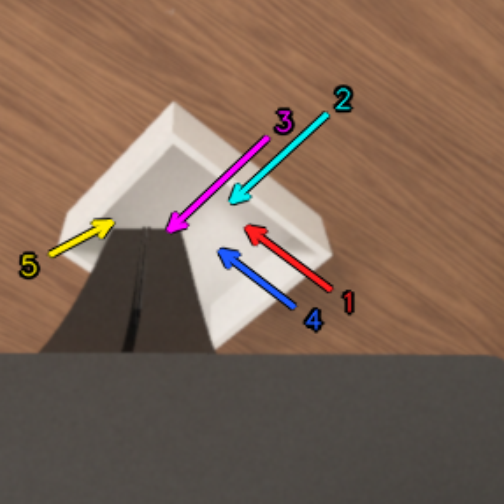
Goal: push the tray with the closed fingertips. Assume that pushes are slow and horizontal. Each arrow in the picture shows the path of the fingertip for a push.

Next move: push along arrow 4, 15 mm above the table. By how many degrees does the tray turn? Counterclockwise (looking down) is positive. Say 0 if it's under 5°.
0
